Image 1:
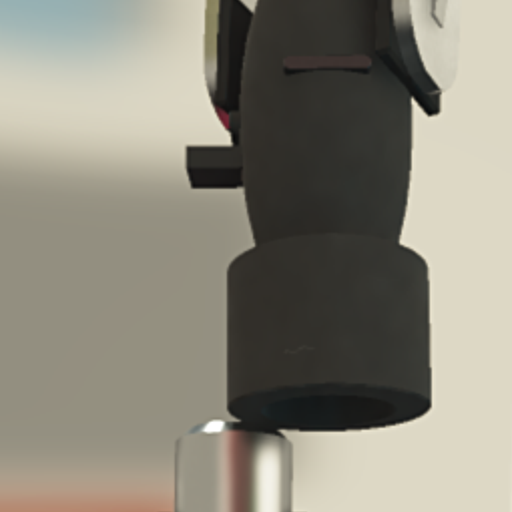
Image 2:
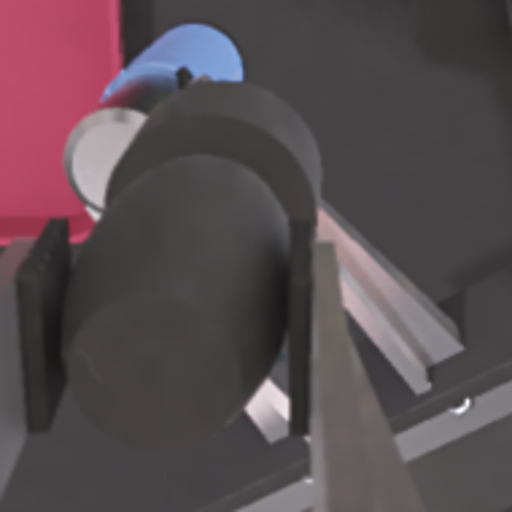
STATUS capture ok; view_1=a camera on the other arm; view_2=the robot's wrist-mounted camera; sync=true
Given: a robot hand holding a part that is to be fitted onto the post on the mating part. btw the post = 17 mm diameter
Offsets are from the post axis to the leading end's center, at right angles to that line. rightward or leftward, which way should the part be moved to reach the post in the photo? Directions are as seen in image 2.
leftward
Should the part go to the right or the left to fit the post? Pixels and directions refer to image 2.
It should go to the left.
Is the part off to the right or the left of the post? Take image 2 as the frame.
It's off to the right.
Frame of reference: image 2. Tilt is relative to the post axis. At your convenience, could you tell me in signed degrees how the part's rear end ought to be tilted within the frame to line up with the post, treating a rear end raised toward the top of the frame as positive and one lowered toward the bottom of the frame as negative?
+2°
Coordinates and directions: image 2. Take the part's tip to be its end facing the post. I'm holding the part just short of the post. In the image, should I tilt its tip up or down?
Down
